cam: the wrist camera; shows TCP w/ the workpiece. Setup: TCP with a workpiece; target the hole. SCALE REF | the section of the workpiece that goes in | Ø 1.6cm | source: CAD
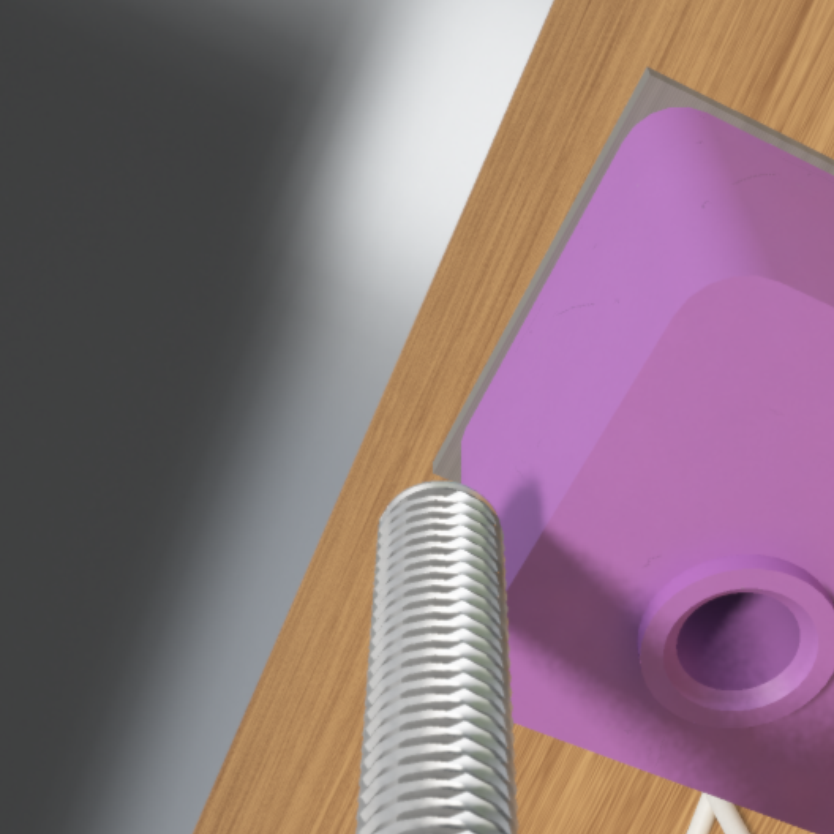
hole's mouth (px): (740, 651)
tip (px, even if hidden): (440, 531)
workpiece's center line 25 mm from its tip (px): (439, 651)
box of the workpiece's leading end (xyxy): [383, 481, 497, 578]
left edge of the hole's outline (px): (678, 659)
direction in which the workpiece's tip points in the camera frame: [0.00, -0.57, 0.82]
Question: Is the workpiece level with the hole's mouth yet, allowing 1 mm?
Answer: yes
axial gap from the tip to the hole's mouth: 0.2 mm
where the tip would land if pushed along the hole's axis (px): (440, 530)
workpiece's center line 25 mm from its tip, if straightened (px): (440, 651)
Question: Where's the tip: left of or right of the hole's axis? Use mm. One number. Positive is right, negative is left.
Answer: -36.2
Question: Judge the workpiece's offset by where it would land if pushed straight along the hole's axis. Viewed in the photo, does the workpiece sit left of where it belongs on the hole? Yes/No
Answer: Yes
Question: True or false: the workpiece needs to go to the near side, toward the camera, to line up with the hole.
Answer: False
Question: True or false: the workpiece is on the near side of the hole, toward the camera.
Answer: True
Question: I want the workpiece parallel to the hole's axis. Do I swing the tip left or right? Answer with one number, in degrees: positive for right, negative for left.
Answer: -0.2
